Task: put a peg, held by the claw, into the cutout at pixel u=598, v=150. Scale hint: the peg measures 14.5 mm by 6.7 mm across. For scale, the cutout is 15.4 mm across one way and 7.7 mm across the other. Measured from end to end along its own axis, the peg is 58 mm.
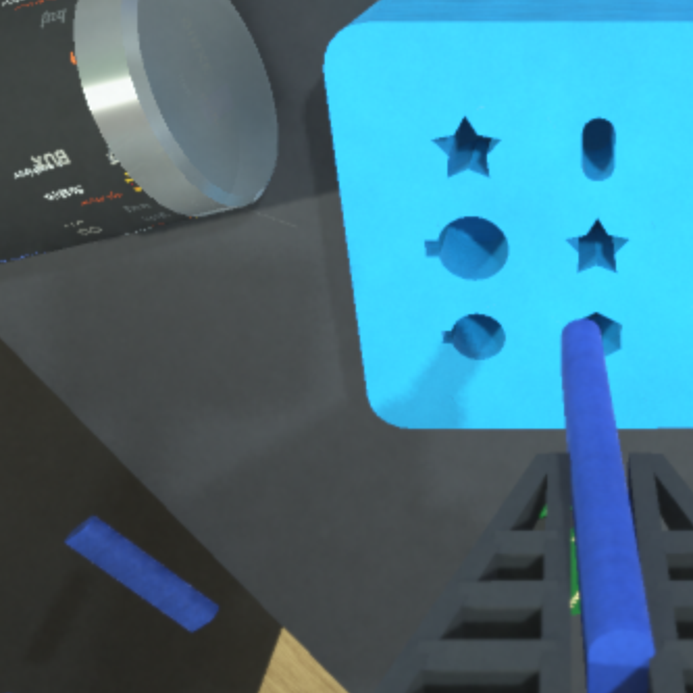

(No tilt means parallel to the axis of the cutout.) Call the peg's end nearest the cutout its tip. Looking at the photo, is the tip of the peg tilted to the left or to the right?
To the left.
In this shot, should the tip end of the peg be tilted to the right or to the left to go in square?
It should be tilted to the right.
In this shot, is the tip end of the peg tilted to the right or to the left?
It's tilted to the left.
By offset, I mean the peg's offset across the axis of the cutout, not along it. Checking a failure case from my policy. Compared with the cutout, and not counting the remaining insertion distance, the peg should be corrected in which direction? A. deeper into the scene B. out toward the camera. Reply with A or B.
B
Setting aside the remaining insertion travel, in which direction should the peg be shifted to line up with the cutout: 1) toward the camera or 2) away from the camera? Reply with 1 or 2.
1
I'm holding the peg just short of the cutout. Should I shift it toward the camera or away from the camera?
I should shift it toward the camera.
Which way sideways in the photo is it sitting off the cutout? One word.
left
